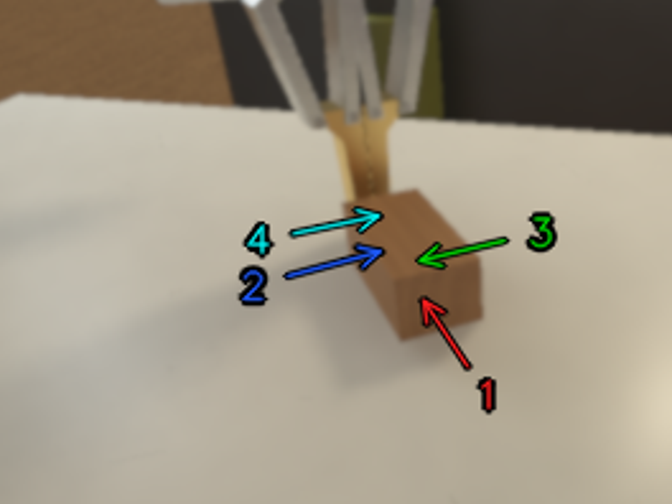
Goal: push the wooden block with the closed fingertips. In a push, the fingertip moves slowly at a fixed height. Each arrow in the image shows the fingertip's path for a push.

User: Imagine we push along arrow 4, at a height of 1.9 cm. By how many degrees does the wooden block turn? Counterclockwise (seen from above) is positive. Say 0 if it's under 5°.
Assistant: -27
